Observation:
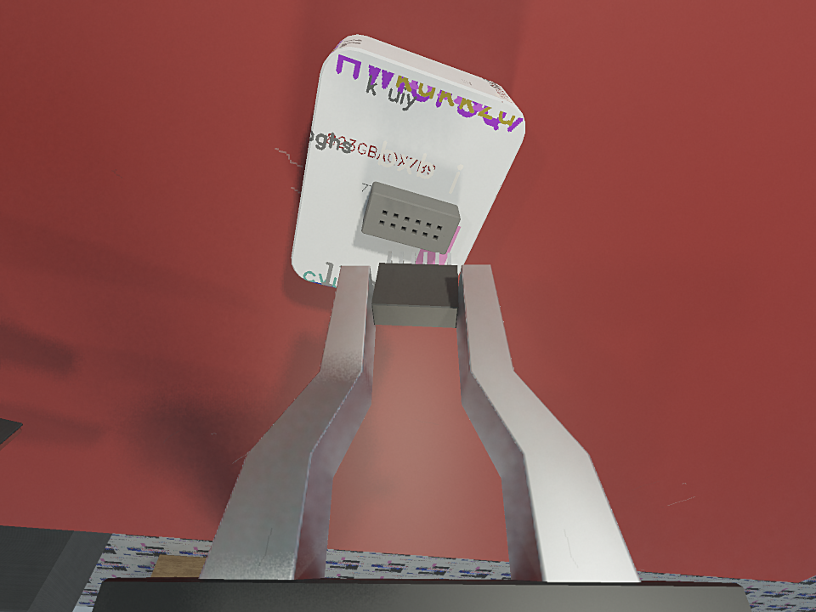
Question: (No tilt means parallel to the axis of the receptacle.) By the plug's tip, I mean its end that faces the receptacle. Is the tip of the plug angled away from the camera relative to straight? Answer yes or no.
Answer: no
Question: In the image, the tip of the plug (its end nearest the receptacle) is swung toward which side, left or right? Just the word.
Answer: right
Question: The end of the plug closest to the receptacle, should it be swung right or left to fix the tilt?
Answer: It should be swung left.
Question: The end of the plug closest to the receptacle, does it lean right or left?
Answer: It leans right.
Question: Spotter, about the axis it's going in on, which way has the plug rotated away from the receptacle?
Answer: Counterclockwise
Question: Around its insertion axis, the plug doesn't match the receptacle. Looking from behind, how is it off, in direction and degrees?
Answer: Counter-clockwise by 18°
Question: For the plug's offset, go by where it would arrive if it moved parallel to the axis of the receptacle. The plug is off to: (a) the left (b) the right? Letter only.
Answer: b
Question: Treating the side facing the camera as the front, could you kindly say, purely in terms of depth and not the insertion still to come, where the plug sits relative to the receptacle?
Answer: Behind it
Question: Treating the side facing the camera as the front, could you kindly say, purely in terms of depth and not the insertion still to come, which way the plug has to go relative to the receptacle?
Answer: Toward the front
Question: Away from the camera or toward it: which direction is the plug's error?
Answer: Away from the camera.
